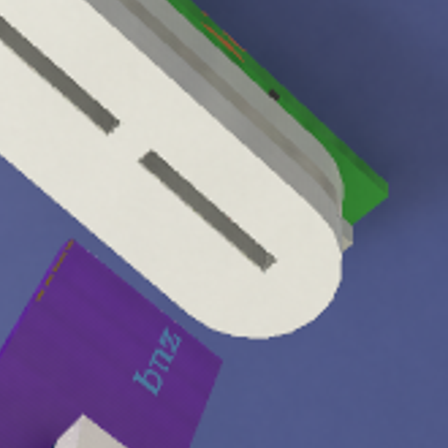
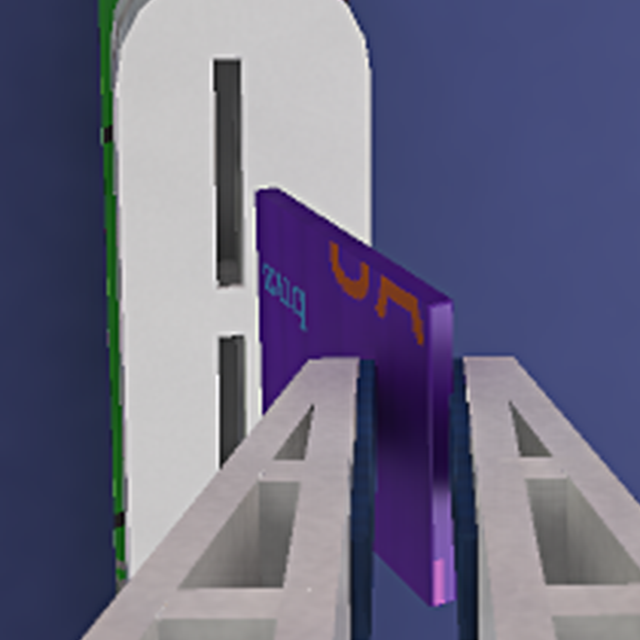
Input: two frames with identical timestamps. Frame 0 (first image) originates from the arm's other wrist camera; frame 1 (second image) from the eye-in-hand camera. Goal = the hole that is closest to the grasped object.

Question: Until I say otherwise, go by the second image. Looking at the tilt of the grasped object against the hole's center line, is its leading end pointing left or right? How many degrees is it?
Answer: left, 16°
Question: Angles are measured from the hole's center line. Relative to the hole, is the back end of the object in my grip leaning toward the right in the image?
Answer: Yes
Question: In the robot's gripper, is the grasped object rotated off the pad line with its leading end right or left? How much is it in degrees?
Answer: left, 28°
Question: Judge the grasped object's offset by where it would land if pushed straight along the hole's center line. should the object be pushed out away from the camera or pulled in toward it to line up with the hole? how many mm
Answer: pulled in toward the camera, 5 mm
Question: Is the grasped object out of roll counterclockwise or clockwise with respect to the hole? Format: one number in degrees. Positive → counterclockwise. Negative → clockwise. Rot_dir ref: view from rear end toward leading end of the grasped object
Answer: 1
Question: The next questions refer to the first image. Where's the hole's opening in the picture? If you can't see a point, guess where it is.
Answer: (209, 212)
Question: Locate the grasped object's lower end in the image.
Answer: (144, 302)
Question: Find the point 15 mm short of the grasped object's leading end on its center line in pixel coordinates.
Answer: (96, 401)
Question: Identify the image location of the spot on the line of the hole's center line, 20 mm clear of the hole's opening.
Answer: (189, 293)
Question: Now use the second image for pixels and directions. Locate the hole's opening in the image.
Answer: (228, 174)
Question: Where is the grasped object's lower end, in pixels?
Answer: (268, 315)
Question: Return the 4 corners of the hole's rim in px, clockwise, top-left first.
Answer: (213, 60), (240, 59), (243, 285), (217, 287)
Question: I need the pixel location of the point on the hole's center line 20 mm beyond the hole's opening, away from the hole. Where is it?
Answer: (248, 236)
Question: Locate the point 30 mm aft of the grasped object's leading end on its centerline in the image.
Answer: (429, 446)
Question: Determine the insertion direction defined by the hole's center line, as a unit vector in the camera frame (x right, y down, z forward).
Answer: [-0.19, -0.21, 0.96]
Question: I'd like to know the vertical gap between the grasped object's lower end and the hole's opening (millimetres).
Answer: 27 mm
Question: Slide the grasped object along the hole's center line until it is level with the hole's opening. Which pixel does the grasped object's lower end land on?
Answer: (239, 222)
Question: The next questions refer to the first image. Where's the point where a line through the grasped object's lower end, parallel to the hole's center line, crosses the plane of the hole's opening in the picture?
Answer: (176, 192)
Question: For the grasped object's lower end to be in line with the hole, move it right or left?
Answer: right
